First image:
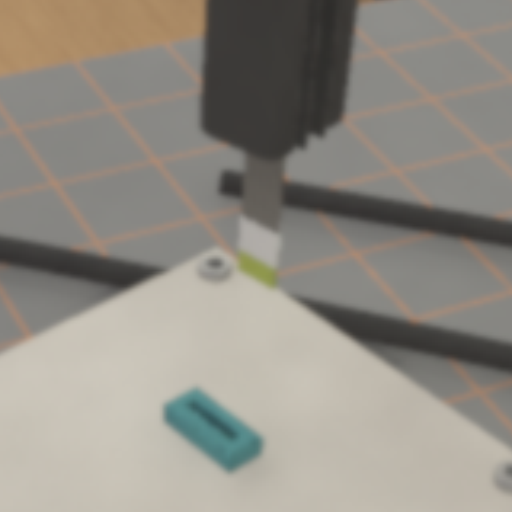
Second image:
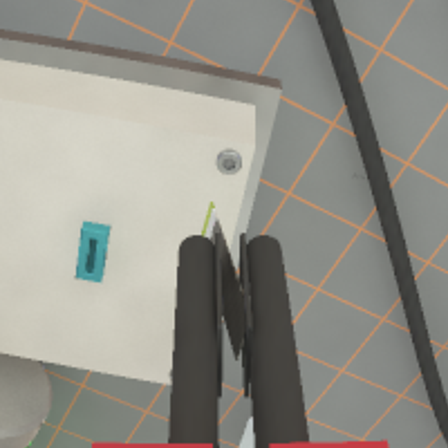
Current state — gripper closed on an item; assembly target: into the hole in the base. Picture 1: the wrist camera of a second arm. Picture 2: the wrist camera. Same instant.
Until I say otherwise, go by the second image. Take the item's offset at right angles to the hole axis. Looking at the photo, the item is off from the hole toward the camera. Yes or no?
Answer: Yes
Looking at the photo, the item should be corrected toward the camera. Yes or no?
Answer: No
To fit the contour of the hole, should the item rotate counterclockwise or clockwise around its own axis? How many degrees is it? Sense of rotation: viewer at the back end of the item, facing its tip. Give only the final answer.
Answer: Counterclockwise, 4°
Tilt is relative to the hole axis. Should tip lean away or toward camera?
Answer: toward
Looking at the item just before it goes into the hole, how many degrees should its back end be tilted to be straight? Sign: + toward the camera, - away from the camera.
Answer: -9°
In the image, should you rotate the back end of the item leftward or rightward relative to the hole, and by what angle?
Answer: Leftward, 8°
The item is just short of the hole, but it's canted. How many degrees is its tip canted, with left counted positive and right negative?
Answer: +8°
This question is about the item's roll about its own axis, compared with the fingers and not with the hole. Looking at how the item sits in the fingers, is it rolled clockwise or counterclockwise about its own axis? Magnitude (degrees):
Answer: Clockwise, 15°
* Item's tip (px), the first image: (256, 279)
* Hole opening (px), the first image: (213, 419)
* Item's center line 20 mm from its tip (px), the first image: (264, 168)
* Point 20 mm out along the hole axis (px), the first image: (217, 319)
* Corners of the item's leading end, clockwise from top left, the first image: (237, 269), (240, 269), (275, 289), (272, 290)
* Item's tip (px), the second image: (206, 219)
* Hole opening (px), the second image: (91, 256)
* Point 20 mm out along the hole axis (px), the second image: (77, 301)
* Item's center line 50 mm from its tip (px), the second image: (238, 323)
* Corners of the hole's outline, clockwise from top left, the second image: (89, 238), (97, 240), (92, 274), (85, 273)
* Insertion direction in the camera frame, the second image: [0.05, -0.55, 0.83]
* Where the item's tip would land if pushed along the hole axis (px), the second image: (207, 212)
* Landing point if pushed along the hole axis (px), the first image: (255, 295)
